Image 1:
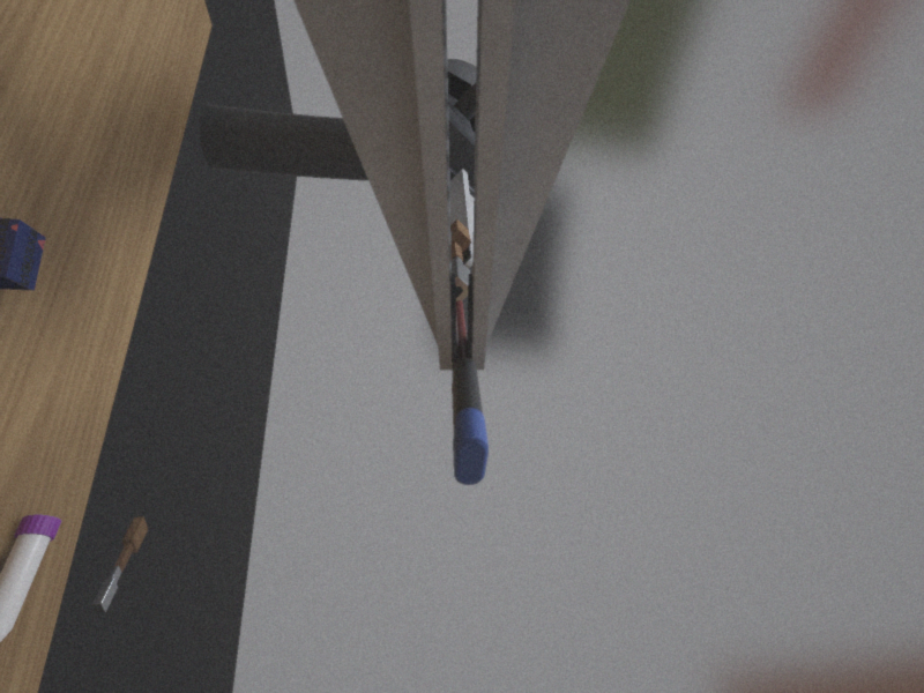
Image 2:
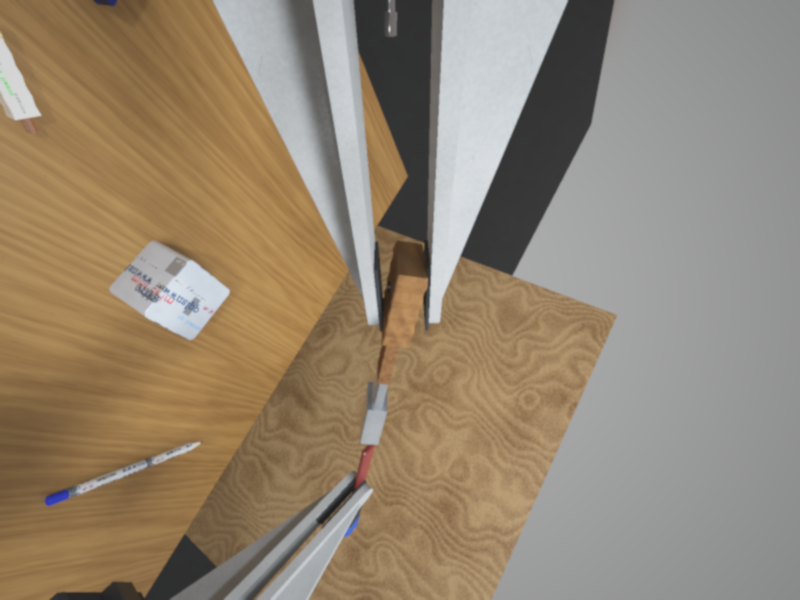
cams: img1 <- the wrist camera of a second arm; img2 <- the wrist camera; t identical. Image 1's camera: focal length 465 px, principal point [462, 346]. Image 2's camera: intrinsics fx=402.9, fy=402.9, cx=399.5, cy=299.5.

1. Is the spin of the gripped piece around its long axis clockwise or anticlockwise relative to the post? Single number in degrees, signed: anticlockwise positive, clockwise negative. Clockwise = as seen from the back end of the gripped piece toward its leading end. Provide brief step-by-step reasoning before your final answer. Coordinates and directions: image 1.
Across its leading end, its midline runs from [441, 308] to [466, 282]
Matched to the post, that would run from [451, 312] to [455, 278]
So it's rolled about 37° anticlockwise
Answer: 37
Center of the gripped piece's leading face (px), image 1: [453, 295]
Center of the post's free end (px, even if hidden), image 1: [458, 310]
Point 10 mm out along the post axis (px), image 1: [457, 299]
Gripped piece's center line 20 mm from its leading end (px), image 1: [452, 277]
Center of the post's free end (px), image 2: [369, 446]
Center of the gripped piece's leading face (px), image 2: [369, 430]
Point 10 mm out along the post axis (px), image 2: [372, 432]
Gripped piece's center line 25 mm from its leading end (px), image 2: [379, 388]
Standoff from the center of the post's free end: 11.0 mm
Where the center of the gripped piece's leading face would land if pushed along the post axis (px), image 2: [365, 446]
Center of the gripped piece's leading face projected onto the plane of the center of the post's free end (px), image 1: [454, 307]
